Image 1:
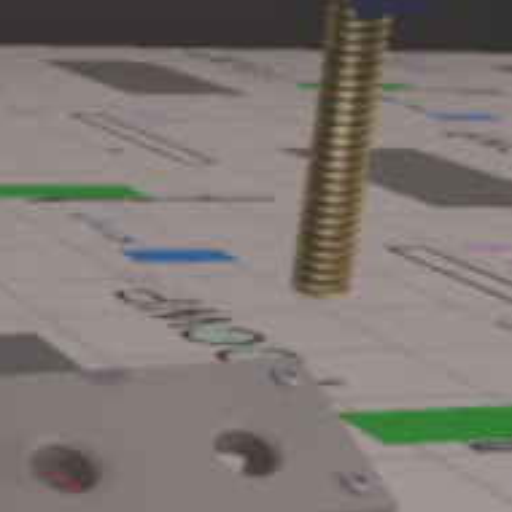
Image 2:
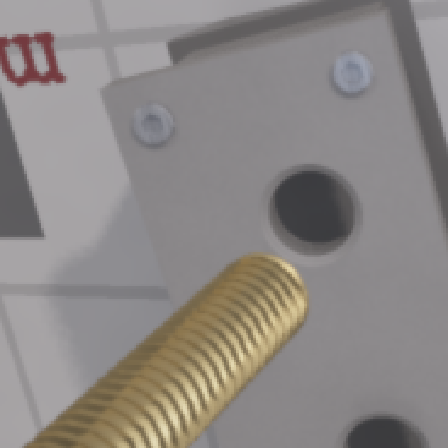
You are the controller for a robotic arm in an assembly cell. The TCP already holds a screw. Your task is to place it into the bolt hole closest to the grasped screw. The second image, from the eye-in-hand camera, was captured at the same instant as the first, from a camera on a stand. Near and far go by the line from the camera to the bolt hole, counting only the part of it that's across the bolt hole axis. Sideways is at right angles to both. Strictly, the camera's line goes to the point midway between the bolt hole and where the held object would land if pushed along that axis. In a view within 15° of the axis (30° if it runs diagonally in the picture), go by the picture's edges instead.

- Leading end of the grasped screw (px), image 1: [319, 288]
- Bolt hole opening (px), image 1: [246, 448]
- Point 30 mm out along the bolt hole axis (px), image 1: [303, 314]
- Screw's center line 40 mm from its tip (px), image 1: [354, 50]
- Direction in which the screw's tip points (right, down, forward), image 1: [-0.08, 0.96, 0.28]
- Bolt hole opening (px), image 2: [310, 216]
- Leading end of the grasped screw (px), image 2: [268, 294]
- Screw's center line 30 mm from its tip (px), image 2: [125, 432]
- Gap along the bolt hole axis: 35.4 mm
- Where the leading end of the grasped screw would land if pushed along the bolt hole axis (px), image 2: [308, 209]
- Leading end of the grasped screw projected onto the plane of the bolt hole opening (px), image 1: [251, 447]
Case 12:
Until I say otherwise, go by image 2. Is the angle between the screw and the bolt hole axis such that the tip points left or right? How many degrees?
Right, 11.5°
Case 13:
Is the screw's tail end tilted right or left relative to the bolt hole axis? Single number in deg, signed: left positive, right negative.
11.5
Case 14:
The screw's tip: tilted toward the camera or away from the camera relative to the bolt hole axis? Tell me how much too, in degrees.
Toward, 13.4°
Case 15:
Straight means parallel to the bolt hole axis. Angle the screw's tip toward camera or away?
away
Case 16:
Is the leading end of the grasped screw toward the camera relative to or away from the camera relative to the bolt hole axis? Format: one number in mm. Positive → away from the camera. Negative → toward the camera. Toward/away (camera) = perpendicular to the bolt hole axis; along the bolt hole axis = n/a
-0.7
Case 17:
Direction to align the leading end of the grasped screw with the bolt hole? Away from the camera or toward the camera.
Away
